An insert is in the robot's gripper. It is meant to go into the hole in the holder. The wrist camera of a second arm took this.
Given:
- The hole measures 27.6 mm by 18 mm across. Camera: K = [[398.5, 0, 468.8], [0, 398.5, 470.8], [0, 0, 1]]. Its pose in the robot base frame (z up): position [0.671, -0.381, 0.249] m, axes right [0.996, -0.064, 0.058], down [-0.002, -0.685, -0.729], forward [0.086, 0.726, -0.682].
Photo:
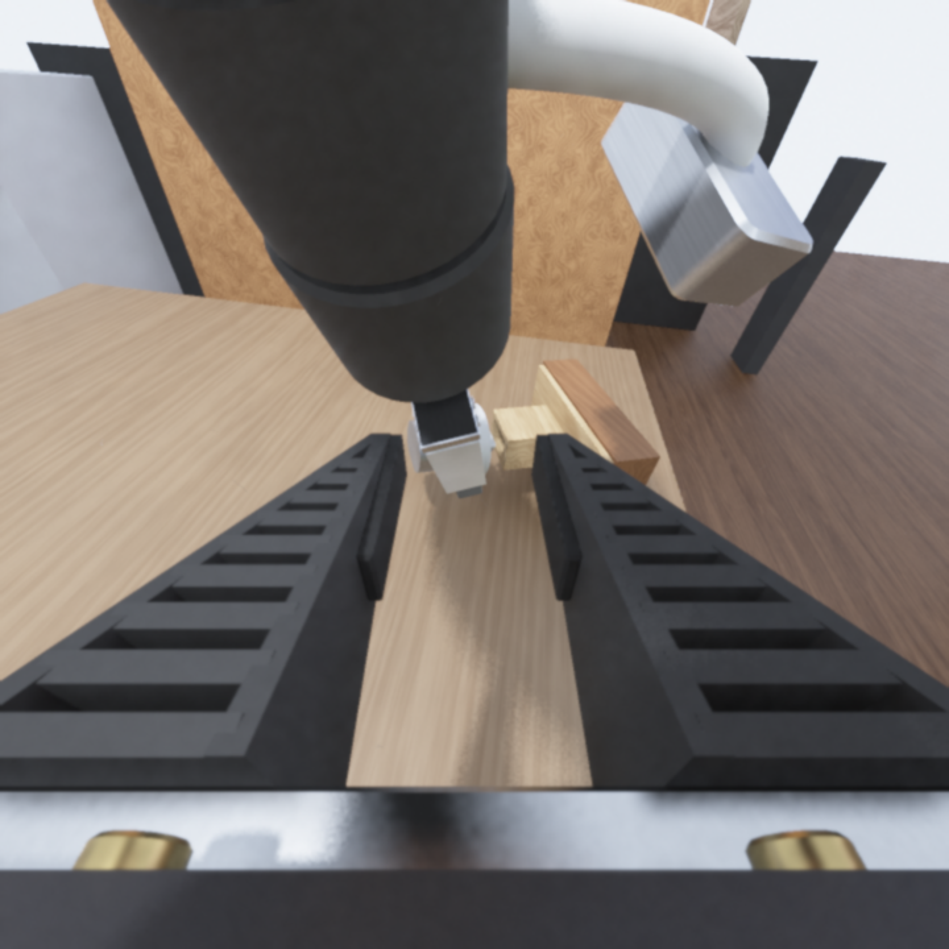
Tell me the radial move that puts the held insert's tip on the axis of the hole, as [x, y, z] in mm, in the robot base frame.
[-0.2, 1.0, -1.9]

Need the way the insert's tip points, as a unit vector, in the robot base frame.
[0.96, 0.27, -0.10]

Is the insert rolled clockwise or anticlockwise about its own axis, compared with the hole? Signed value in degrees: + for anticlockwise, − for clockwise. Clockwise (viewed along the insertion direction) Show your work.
Across its tip, its midline runs from [482, 427] to [493, 452]
Matched to the hole, that would run from [481, 429] to [493, 450]
So it's rolled about 10° clockwise
So: -10

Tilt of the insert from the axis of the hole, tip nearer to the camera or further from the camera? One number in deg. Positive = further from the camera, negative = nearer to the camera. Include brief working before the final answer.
If it were straight, the insert would be seen about 75° from end-on
It's seen about 67° from end-on
Its back end leans 75 - 67 = 8° nearer to the camera, so its tip points further from the camera
So: 8

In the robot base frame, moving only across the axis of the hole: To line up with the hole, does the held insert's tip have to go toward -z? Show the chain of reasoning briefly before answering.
Move toward the bottom of the picture ≈ 0.8 mm, along [0.10, -0.63, -0.77]
Move further from the camera ≈ 2.0 mm, along [-0.12, 0.76, -0.64]
z: 0.8 × -0.77 + 2.0 × -0.64 = -1.9 mm
So: yes

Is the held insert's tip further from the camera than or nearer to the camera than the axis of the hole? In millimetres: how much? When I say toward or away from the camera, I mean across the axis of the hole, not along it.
Can't tell exactly from this view: probably between 11.0 mm nearer and 3.0 mm further. I'd look again from closer, or from another side.
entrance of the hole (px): [498, 439]
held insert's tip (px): [487, 439]
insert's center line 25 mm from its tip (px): [453, 442]
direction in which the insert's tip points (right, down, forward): [0.93, -0.12, 0.34]
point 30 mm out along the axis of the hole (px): [456, 443]
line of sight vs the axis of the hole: 74°

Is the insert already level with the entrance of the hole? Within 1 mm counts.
no
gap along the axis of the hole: 8.3 mm
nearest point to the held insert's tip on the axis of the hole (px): [486, 440]
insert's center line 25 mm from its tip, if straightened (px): [452, 442]
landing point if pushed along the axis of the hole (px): [498, 438]
